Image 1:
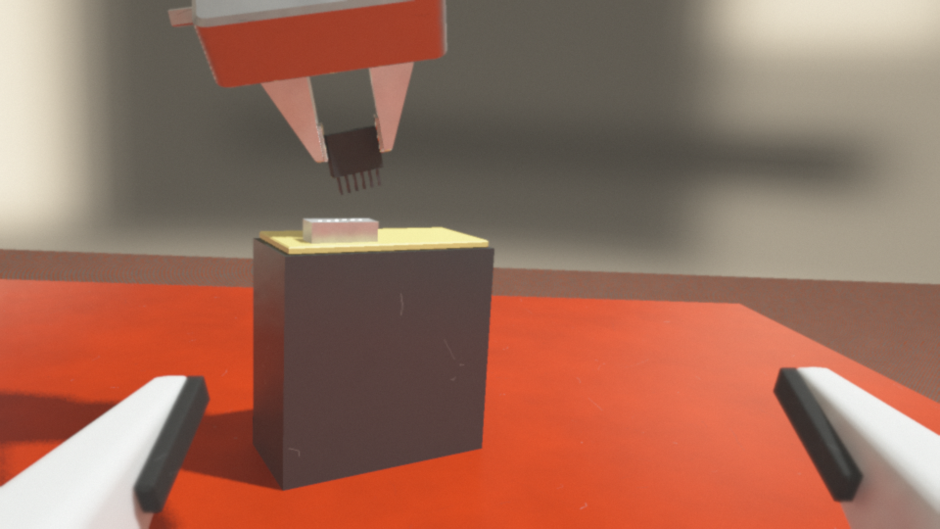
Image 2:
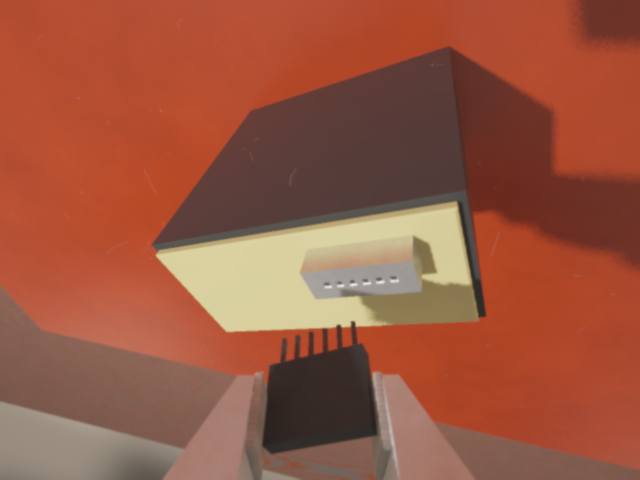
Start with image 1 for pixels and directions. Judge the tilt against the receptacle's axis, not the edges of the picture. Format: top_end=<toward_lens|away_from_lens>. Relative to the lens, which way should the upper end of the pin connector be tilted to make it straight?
top_end=away_from_lens

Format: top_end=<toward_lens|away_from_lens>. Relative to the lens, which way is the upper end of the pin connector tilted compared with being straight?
top_end=toward_lens

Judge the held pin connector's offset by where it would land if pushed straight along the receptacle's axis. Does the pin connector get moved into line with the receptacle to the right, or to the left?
left

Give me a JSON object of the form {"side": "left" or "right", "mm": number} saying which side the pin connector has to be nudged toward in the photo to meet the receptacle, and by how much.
{"side": "left", "mm": 7.8}

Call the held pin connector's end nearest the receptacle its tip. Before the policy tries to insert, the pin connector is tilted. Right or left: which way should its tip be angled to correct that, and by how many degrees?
Left, 12 degrees

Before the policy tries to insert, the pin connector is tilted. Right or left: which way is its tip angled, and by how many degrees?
Right, 12 degrees

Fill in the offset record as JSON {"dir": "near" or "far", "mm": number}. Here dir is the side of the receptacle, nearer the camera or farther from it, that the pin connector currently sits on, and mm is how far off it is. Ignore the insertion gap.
{"dir": "far", "mm": 5.1}

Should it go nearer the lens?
Yes

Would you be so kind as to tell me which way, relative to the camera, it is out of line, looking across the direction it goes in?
Away from the camera
